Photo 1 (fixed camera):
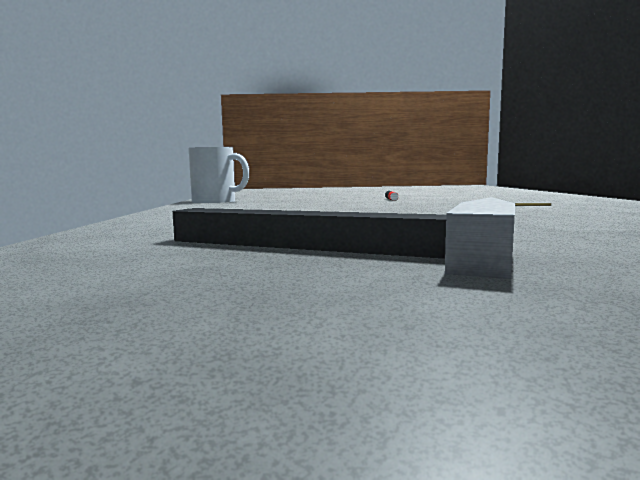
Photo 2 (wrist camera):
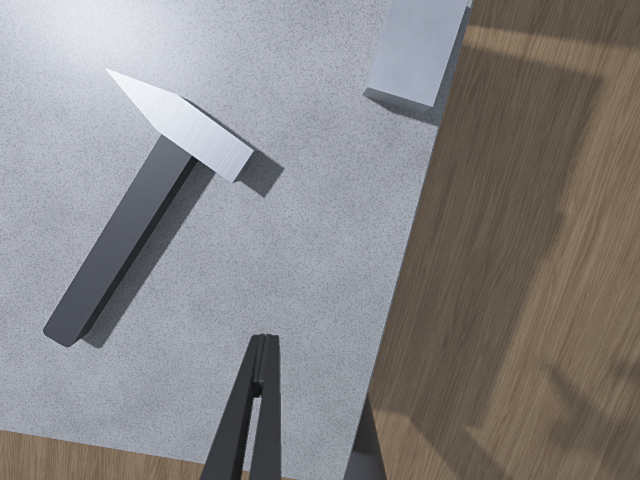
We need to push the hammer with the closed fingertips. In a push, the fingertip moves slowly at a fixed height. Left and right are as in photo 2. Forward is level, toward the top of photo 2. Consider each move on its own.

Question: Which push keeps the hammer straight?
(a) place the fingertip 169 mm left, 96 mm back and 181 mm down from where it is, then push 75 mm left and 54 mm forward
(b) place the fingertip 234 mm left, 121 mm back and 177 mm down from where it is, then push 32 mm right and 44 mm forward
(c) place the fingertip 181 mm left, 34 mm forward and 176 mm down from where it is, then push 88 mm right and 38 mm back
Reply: (b)

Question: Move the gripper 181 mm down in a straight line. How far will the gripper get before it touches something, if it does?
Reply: All the way
